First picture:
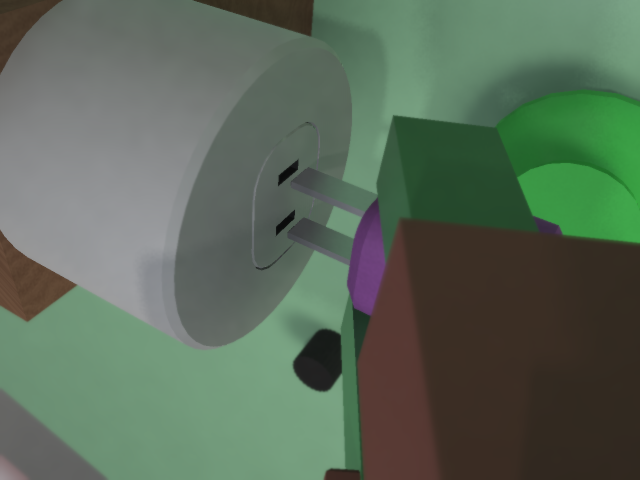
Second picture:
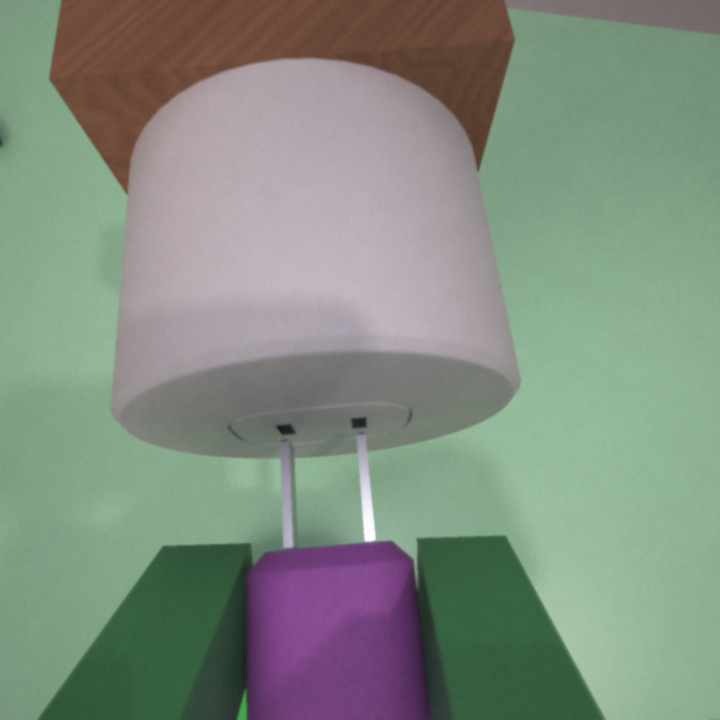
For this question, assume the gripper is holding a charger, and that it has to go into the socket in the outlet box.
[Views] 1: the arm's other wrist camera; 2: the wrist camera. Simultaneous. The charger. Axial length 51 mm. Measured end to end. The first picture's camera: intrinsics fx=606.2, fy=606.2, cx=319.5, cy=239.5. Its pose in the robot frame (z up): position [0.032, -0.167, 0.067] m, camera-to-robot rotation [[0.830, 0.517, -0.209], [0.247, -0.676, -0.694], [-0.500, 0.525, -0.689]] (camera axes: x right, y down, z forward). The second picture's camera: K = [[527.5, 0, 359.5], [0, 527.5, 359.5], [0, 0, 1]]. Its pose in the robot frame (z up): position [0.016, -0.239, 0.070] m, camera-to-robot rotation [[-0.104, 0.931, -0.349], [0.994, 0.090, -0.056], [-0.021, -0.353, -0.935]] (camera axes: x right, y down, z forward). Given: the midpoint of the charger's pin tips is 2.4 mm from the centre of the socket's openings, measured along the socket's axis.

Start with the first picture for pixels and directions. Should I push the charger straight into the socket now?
Yes. It's lined up and straight, so slide it straight in.

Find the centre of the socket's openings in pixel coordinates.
(287, 198)

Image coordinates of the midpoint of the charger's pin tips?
(296, 202)

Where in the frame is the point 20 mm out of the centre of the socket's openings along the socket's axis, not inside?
(374, 234)

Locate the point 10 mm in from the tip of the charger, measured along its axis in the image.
(339, 220)

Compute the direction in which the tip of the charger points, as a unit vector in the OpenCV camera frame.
[-0.86, -0.38, 0.34]

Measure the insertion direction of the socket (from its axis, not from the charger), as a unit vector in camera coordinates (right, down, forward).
[-0.86, -0.38, 0.34]

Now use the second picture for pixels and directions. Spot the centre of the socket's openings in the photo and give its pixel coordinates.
(322, 426)

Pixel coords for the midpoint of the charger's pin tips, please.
(324, 439)

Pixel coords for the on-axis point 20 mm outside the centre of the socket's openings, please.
(330, 548)

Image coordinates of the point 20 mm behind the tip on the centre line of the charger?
(332, 564)

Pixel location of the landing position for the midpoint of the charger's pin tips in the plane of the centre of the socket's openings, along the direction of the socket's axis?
(323, 426)

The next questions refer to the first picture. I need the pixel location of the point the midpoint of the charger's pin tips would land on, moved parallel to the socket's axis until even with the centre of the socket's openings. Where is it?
(286, 198)
